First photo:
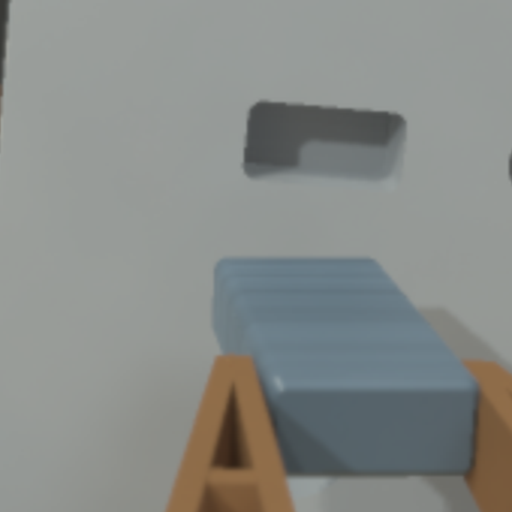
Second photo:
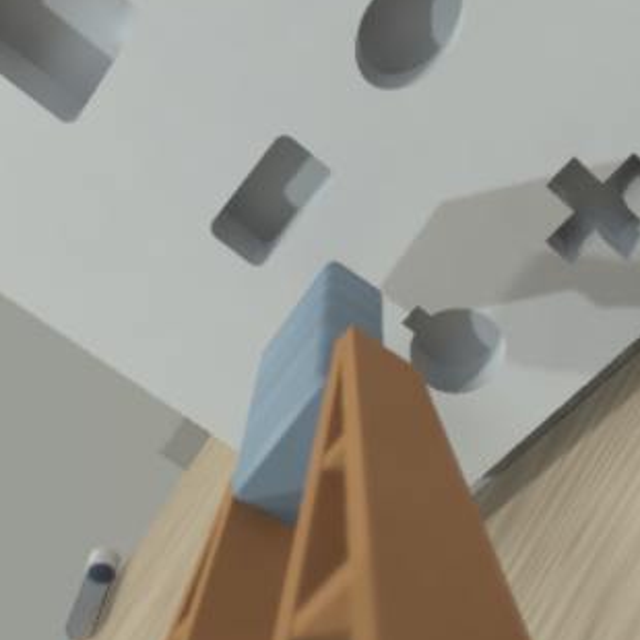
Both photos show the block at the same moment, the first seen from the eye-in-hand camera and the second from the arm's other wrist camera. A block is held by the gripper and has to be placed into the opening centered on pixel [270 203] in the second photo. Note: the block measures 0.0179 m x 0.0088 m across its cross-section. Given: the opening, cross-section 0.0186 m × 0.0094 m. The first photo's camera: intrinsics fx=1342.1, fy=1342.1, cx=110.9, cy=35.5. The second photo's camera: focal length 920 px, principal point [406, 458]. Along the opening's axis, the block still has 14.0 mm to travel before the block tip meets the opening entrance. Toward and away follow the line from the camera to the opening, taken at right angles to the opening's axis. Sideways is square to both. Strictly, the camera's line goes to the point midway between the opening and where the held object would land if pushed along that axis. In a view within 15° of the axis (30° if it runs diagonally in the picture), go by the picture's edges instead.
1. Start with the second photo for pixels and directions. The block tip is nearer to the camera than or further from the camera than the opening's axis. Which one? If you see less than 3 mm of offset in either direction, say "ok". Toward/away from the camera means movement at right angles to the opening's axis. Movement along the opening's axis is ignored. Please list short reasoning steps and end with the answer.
The second photo: leading end at [321, 324], opening at [270, 203]
The first photo: leading end at [295, 295], opening at [325, 146]
Let g be the gap along the axis, d the offset away from the second photo's camera, and s the offset to the right in the second photo
s ≈ 11.3 mm
In the second photo it looks 11.9 mm out along the axis: 0.36 g + 0.93 d - 0.11 s = 11.9
In the first photo it looks 10.7 mm out along the axis: 0.25 g - 0.34 d + 0.9 s = 10.7
Solving: g = 14.0 mm, d = 8.7 mm
So: Further
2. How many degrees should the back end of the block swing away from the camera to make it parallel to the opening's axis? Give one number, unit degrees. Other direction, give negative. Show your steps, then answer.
Leading end at [321, 324]
30 mm back along its center line: [308, 438]
If it were straight, that would be at [296, 447]
The difference has a component of 12.2 px nearer to the camera
At about 7.68 px/mm, that's 12.2 / 7.68 = 1.6 mm
Its back end leans asin(1.6 / 30) = 3° that way, so its leading end points further from the camera
So: 3
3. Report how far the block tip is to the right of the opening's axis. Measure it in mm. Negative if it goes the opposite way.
11.3
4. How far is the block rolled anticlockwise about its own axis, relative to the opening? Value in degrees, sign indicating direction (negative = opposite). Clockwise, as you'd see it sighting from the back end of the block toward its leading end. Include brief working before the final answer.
Across its leading end, its midline runs from [299, 310] to [342, 338]
Matched to the opening, that would run from [300, 309] to [341, 340]
So it's rolled about 4° anticlockwise
So: 4
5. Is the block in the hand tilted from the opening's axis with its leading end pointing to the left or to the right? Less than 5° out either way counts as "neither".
neither
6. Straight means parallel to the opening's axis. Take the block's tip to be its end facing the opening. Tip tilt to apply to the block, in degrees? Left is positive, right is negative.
-2°
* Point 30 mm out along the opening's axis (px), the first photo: [374, 211]
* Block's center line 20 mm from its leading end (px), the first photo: [336, 365]
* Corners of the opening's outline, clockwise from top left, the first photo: [249, 99], [409, 114], [399, 193], [241, 179]
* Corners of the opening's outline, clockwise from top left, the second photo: [282, 129], [337, 175], [259, 270], [205, 230]
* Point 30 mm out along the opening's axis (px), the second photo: [234, 291]
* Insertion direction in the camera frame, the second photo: [0.01, -0.56, 0.83]
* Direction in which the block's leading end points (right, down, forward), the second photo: [-0.03, -0.53, 0.85]
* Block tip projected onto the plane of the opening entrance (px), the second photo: [329, 282]
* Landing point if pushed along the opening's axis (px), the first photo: [279, 257]
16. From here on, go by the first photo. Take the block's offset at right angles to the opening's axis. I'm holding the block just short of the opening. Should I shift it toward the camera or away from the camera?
I should shift it toward the camera.
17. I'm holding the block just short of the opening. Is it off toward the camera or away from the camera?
It's off away from the camera.
